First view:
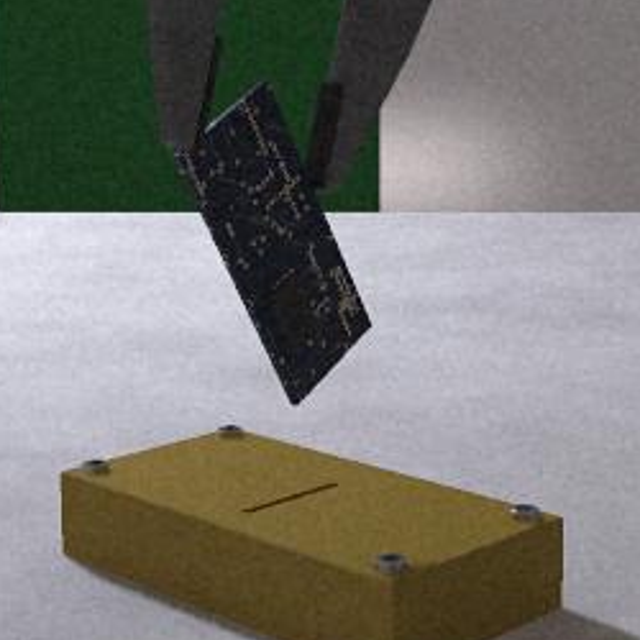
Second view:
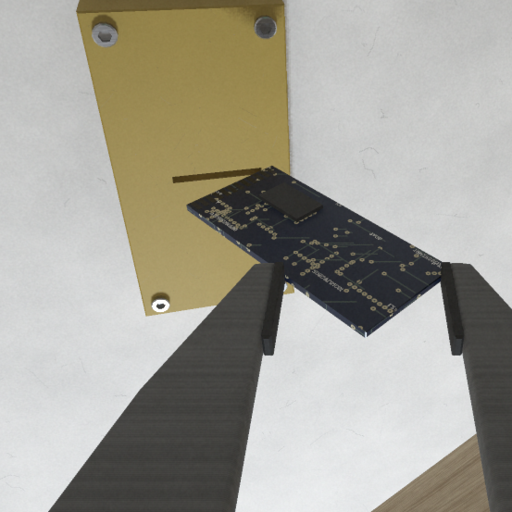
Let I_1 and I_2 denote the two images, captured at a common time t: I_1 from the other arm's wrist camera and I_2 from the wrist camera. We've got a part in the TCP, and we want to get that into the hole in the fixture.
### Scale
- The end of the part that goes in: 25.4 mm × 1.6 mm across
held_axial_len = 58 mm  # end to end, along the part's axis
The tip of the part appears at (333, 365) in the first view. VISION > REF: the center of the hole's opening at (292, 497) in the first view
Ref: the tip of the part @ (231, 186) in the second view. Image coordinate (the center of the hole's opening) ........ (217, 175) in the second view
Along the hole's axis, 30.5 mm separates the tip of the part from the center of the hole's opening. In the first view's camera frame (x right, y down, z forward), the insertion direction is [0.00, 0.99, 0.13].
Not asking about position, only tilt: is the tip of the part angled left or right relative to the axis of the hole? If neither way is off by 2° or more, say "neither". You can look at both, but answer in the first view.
right
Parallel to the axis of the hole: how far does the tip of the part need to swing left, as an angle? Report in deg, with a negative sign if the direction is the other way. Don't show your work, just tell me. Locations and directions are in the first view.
20
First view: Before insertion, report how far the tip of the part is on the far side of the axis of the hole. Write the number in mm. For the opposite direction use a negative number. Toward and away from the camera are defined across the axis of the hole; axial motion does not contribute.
-11.1
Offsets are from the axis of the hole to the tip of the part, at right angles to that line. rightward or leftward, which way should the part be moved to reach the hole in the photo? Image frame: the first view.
leftward
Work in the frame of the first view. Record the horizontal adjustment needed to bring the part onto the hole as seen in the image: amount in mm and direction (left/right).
8.5 mm left
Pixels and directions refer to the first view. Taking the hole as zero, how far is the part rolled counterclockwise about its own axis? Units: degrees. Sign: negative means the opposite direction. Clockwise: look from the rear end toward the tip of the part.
2
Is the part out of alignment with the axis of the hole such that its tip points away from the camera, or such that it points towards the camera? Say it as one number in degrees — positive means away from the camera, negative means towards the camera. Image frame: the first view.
22
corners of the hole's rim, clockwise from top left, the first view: (241, 511), (332, 482), (339, 485), (248, 513)
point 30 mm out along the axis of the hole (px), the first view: (290, 355)
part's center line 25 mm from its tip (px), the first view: (287, 264)
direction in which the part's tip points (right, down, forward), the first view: [0.34, 0.81, 0.47]
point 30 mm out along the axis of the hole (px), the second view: (229, 232)
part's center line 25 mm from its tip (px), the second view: (298, 229)
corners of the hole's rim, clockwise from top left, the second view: (172, 176), (261, 167), (262, 173), (173, 183)
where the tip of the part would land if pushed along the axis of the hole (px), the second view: (218, 132)
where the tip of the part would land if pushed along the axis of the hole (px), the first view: (334, 514)
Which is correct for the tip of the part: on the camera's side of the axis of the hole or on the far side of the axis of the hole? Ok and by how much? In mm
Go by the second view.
13.7 mm to the camera's side
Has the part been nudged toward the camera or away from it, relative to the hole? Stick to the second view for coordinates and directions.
Toward it
